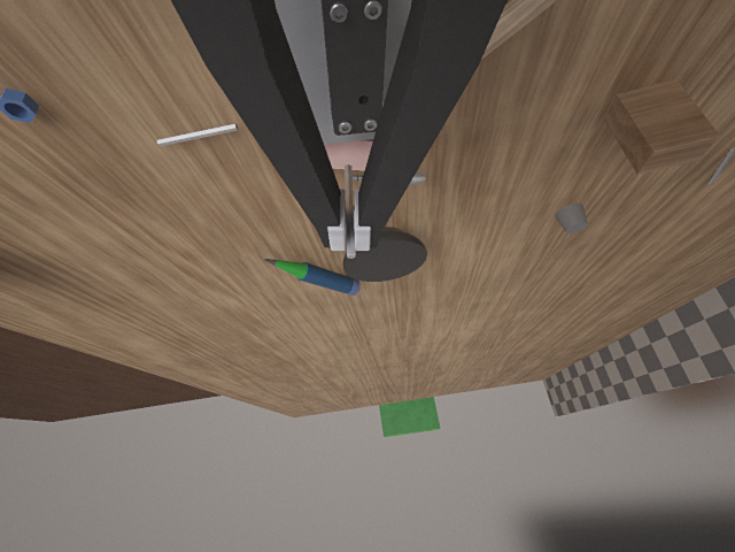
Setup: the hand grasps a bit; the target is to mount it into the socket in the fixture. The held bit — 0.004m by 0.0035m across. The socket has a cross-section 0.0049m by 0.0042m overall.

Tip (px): [348, 166]
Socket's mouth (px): [363, 100]
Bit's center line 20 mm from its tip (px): [349, 202]
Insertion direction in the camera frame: [-0.13, -0.89, 0.44]
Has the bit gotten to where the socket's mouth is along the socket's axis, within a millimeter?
No
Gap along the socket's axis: 22 mm
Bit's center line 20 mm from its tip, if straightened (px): [353, 201]
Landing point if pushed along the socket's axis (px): [342, 132]
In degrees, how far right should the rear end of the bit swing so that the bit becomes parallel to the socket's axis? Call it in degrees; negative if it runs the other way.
5
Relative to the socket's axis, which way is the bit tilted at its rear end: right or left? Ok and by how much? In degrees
5° left
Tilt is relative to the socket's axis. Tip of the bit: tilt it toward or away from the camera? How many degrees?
Away, 2°
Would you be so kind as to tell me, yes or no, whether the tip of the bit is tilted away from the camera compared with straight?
No
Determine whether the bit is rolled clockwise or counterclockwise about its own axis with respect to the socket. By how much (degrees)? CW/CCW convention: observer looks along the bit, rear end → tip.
Unclear from this view: probably between 15° clockwise and 20° counterclockwise. I'd look again from closer, or from another side.
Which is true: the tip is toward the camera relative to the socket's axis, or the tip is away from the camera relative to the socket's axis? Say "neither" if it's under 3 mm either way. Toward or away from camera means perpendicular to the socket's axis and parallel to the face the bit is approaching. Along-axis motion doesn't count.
Away
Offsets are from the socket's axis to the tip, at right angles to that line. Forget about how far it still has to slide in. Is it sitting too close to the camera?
No
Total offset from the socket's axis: 20 mm
